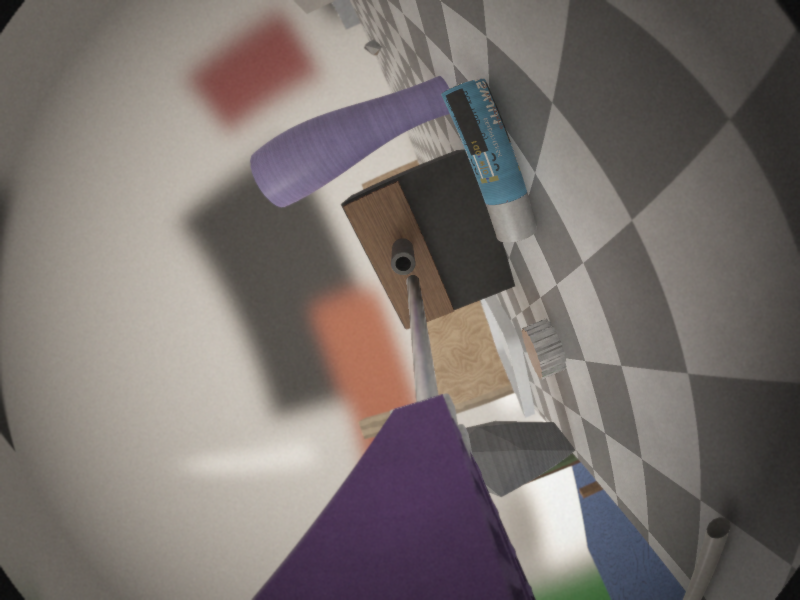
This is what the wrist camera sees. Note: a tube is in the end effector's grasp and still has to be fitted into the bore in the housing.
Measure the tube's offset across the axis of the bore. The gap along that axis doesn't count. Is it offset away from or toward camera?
Away
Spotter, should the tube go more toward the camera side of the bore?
Yes
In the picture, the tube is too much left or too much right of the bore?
Too much right
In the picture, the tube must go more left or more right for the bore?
More left
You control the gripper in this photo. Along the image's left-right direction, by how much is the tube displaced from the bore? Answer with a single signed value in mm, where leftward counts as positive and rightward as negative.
-4.8 mm
